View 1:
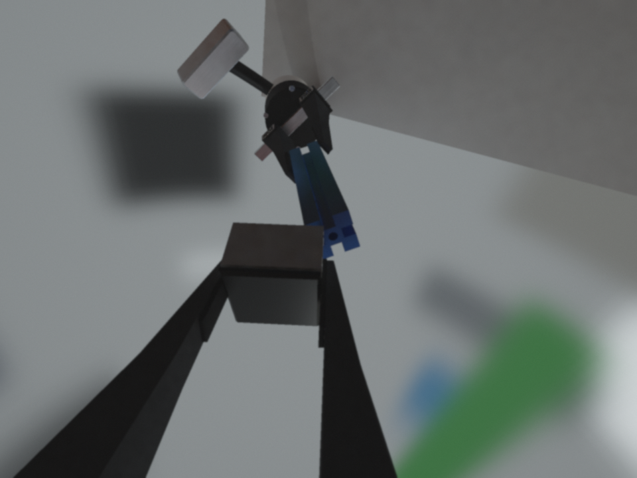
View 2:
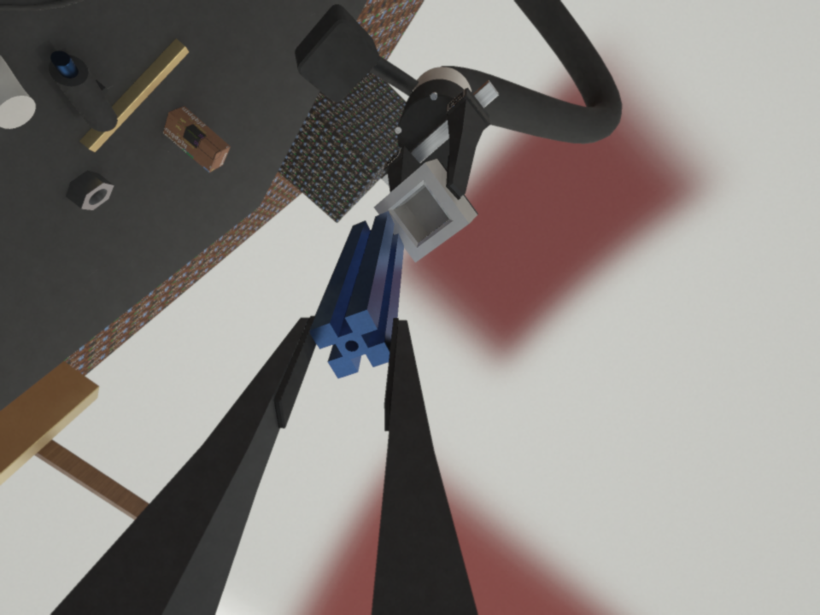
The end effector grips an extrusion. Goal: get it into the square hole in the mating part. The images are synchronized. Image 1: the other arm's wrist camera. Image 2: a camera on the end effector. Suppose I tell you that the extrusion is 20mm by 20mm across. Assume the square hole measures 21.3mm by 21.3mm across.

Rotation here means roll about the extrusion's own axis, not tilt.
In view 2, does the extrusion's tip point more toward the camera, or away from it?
away
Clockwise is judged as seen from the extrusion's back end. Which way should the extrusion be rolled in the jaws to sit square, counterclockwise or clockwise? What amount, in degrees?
24° clockwise
